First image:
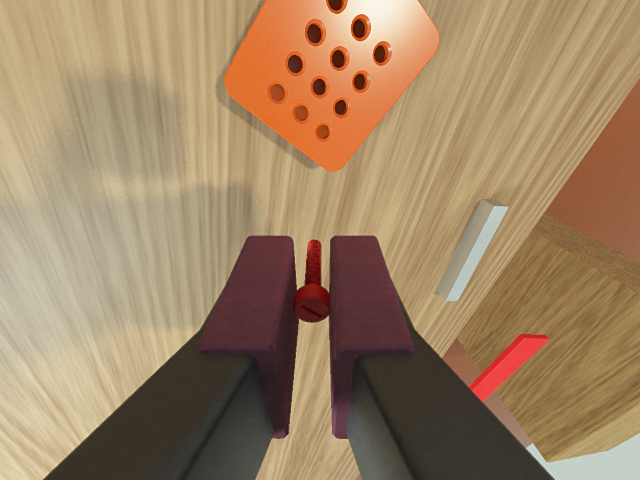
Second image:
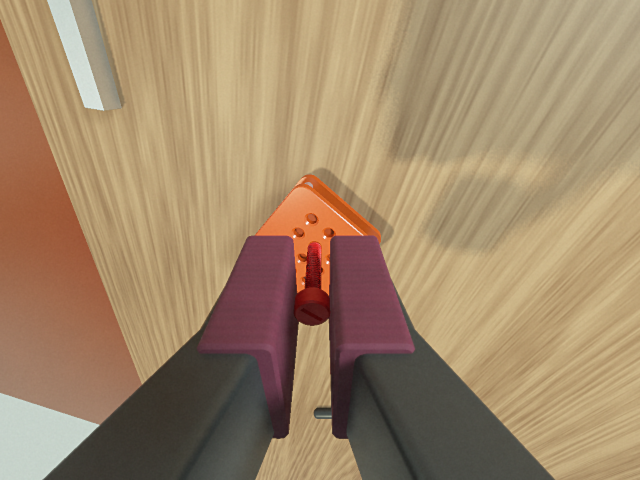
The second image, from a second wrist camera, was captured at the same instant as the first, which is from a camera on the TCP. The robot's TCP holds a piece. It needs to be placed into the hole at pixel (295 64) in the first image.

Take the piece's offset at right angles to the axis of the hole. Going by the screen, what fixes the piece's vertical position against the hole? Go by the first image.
Bring it higher
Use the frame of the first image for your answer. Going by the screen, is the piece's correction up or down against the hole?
The correction is up on the screen.
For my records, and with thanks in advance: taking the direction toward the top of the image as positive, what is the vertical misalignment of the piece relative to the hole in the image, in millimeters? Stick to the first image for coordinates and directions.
-42.9 mm
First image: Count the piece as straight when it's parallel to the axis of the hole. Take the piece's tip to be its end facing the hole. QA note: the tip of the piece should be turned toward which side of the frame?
Left
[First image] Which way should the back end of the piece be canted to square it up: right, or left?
It should be canted right.
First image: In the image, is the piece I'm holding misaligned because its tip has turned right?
Yes
